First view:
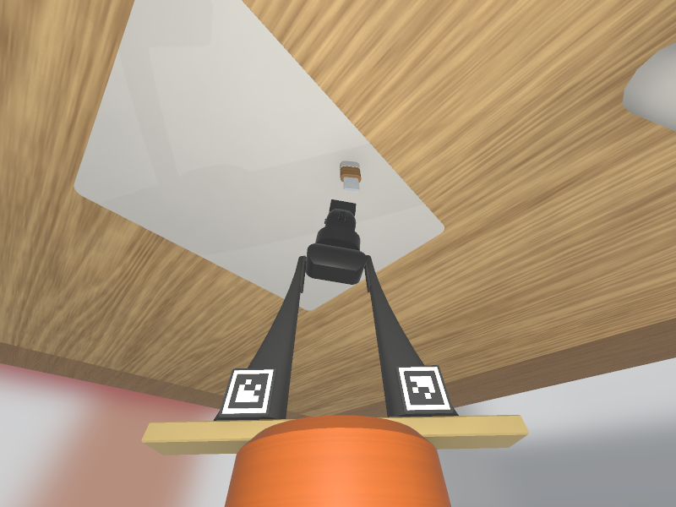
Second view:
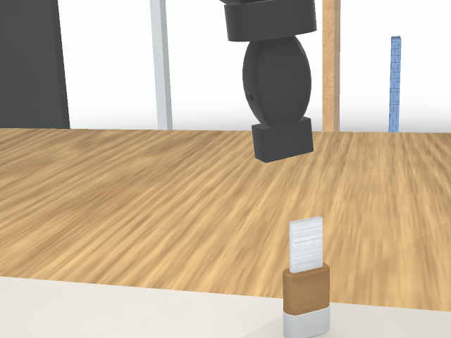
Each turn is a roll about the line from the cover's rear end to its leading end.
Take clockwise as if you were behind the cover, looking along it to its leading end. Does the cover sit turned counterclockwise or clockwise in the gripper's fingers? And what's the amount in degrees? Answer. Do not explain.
Clockwise, 8°

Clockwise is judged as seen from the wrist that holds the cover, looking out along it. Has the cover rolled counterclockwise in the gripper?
No
